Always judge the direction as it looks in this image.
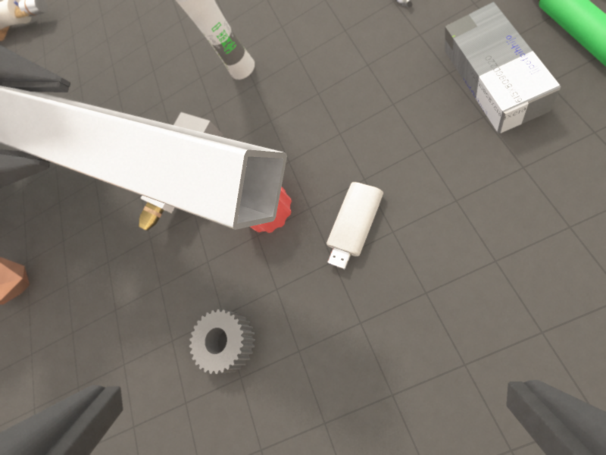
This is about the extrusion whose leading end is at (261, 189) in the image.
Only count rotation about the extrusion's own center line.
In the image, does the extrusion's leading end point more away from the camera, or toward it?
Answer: toward
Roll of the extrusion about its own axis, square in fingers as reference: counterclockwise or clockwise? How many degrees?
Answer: counterclockwise, 17°
